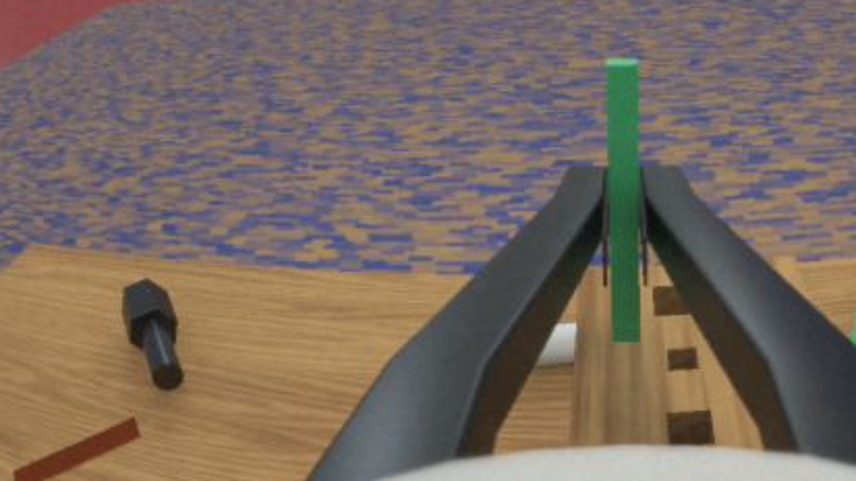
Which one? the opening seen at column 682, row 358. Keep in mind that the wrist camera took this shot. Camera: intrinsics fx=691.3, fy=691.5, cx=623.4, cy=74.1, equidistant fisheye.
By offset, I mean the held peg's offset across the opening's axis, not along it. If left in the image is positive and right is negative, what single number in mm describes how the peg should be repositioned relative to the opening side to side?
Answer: -15.1 mm

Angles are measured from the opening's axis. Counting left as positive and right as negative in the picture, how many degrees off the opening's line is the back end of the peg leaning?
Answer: -2°

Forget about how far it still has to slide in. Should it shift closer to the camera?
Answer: No

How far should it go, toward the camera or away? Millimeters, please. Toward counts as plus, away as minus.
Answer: -2.7 mm

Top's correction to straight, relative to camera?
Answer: 11° toward the camera.

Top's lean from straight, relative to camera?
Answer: 11° away from the camera.
